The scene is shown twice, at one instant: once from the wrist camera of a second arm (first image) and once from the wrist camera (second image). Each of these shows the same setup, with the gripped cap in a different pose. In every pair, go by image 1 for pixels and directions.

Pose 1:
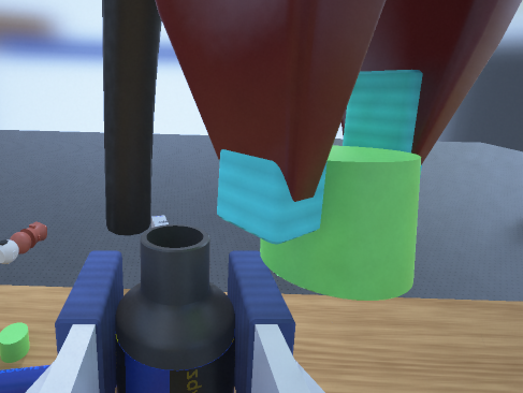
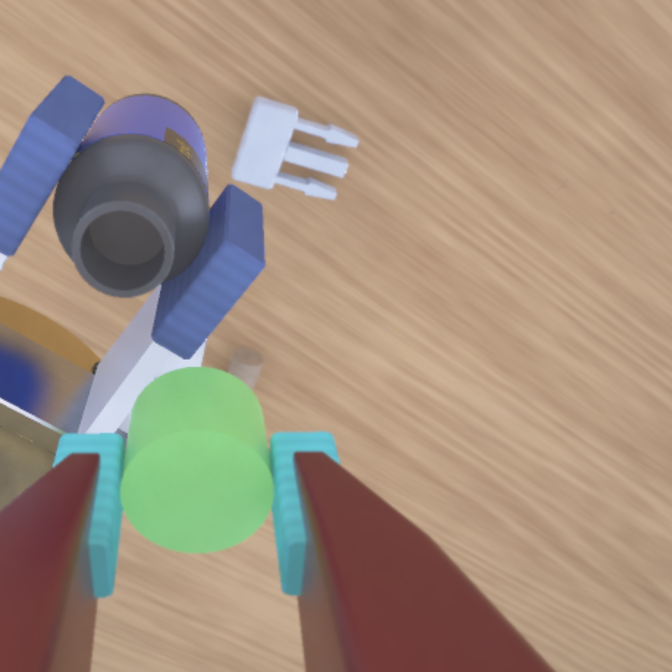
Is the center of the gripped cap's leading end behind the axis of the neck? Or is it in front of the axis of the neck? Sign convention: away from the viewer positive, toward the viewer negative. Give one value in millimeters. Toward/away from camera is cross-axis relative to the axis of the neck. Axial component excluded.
-12
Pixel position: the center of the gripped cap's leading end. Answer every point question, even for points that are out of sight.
(329, 262)
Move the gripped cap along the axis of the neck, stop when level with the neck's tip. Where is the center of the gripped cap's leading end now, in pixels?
(328, 277)

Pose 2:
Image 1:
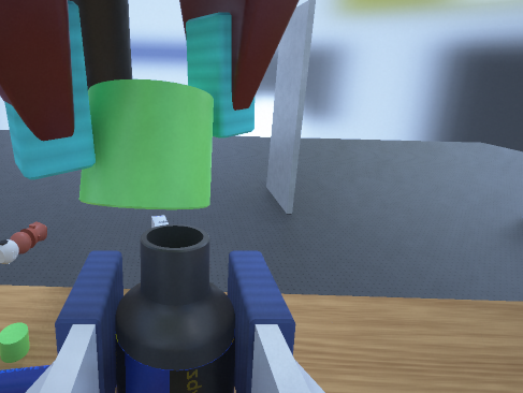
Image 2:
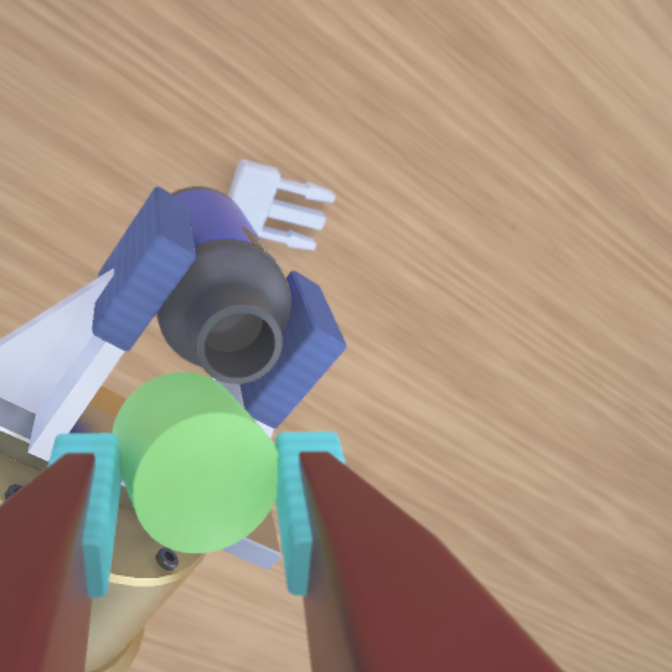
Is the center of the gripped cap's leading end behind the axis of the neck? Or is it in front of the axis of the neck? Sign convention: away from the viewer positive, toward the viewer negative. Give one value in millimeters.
-15
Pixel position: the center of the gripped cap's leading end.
(145, 202)
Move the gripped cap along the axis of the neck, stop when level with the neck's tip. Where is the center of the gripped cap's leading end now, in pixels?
(146, 269)

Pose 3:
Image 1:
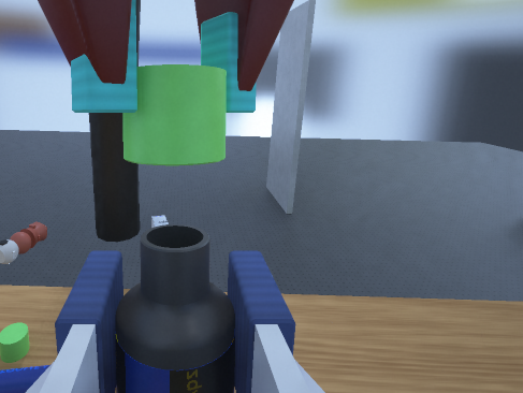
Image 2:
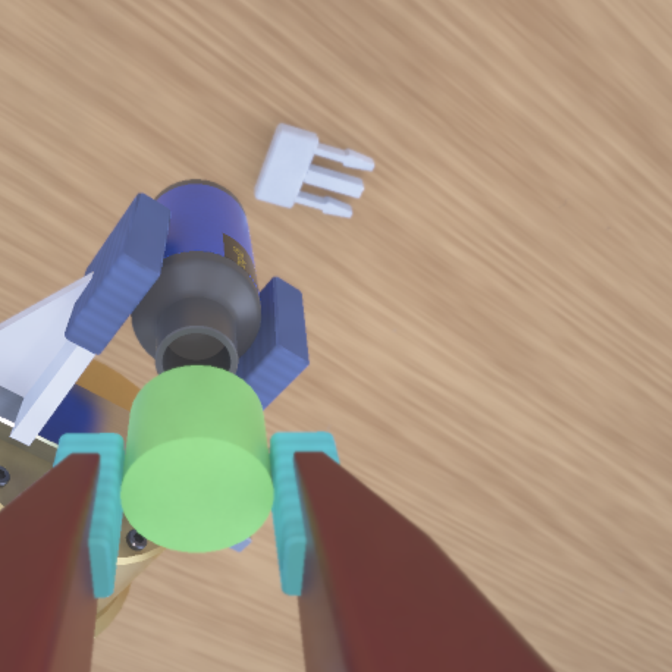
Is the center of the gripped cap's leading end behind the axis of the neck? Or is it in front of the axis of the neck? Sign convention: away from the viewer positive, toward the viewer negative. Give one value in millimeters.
0
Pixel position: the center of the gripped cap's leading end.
(174, 157)
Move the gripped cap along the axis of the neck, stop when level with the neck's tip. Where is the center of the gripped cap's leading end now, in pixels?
(174, 235)

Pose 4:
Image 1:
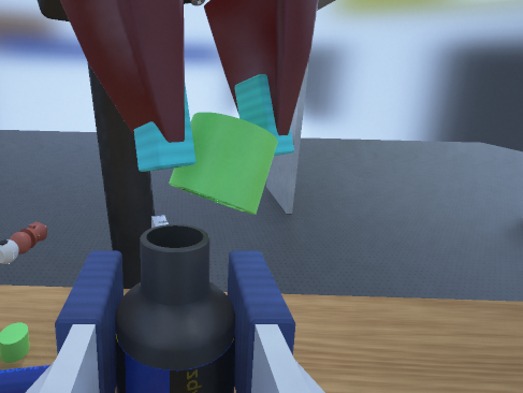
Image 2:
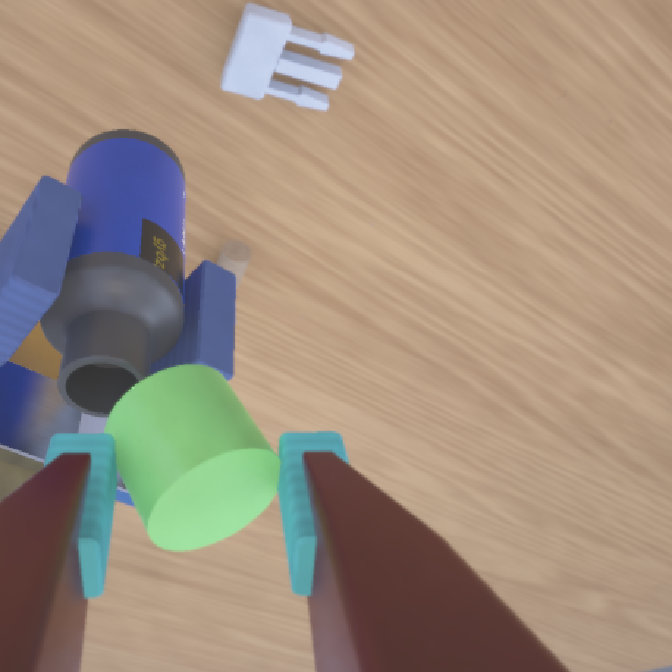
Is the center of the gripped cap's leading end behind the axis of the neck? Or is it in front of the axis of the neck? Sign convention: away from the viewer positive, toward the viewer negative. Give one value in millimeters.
7
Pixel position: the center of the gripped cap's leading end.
(210, 199)
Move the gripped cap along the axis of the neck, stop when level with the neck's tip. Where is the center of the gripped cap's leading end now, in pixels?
(210, 224)

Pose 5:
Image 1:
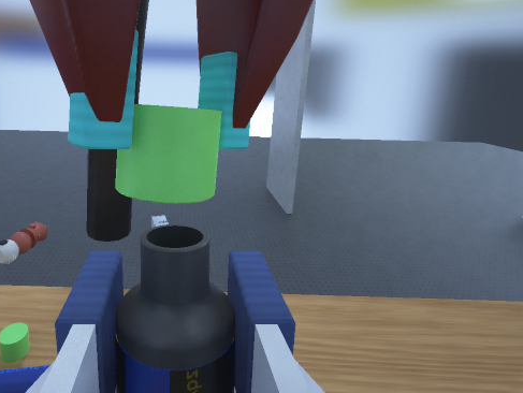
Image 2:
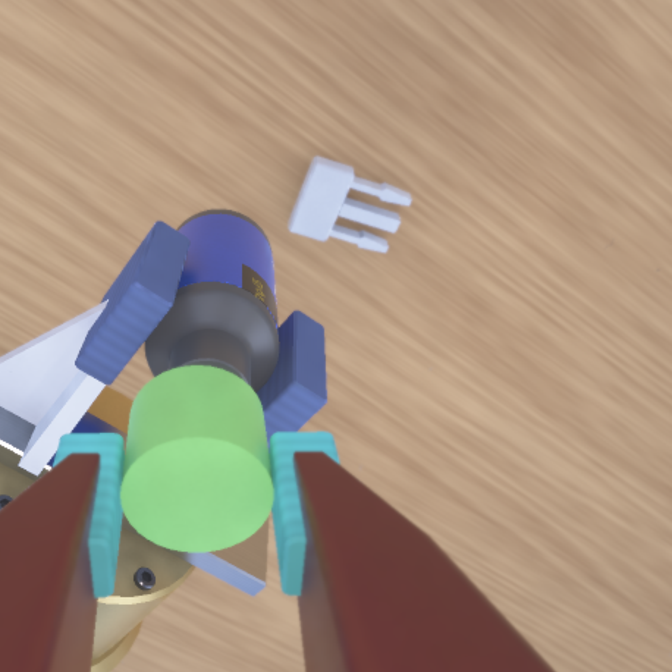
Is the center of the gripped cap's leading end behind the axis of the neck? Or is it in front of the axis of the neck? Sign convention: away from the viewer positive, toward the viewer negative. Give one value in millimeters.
1
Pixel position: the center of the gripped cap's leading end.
(165, 189)
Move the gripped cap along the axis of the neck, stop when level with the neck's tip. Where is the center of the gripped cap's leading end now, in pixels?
(165, 234)
